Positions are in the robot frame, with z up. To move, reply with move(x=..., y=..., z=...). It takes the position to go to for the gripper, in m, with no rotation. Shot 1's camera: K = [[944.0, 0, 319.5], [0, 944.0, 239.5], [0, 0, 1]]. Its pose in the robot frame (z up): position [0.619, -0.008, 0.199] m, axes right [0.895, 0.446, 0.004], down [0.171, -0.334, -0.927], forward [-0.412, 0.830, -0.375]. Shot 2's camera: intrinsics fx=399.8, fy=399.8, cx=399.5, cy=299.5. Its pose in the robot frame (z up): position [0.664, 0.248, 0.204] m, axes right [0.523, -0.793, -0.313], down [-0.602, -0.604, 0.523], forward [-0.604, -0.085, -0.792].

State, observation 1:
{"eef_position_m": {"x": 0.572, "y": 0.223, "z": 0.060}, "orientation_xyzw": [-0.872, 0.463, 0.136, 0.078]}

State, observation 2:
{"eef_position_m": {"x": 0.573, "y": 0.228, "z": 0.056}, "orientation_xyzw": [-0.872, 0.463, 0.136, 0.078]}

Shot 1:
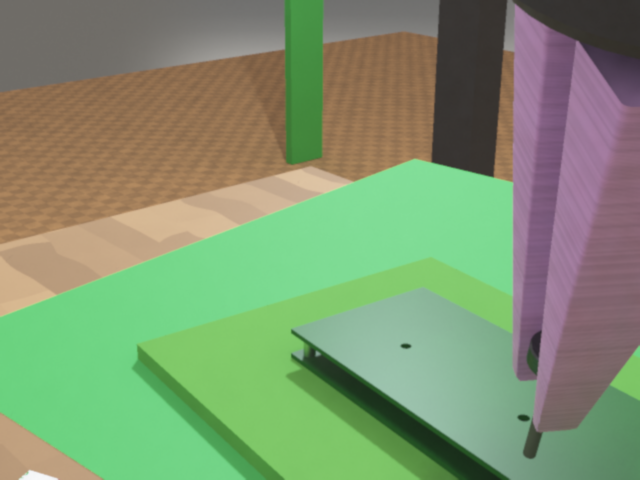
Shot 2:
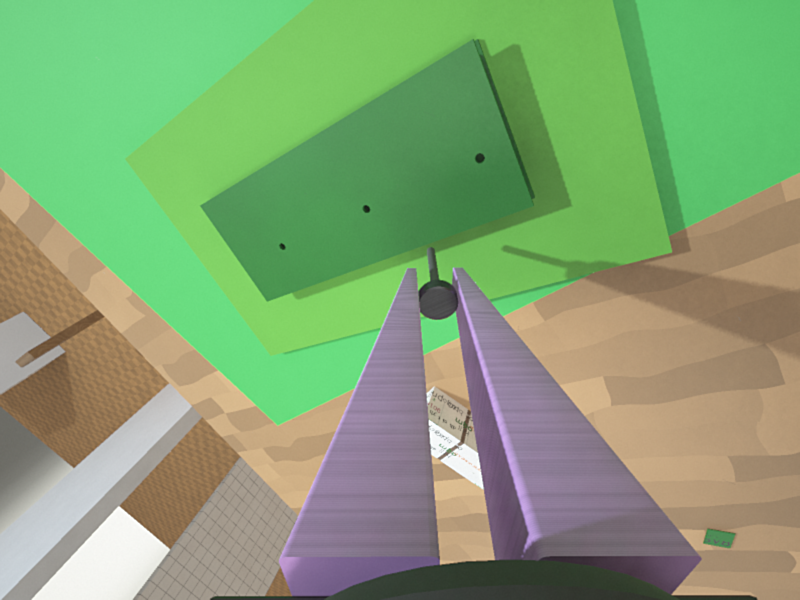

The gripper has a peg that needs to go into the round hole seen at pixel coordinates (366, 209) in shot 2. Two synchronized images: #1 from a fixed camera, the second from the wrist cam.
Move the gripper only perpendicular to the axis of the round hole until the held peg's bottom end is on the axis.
move(x=0.562, y=0.267, z=0.056)

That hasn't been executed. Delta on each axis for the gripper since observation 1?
{"x": 0.001, "y": 0.005, "z": -0.004}
